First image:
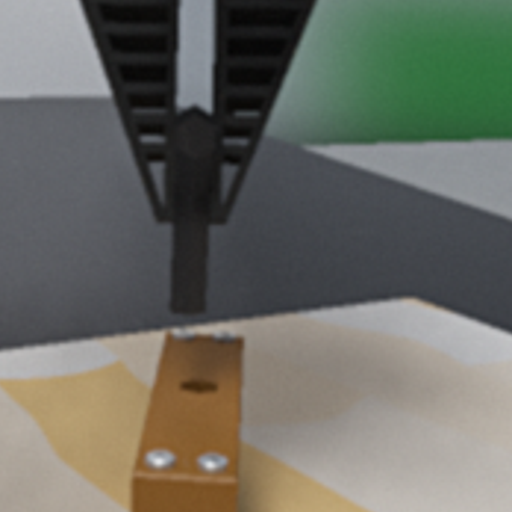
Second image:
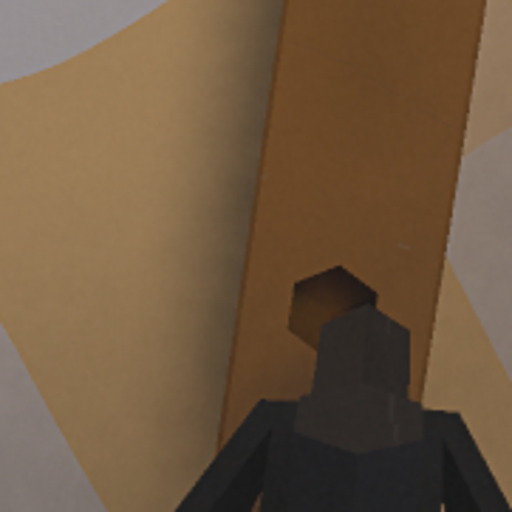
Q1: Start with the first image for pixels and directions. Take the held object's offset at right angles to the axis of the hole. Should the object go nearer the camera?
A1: No
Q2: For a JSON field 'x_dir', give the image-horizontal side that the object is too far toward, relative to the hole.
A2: left
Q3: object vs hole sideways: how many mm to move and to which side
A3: 3.3 mm, right
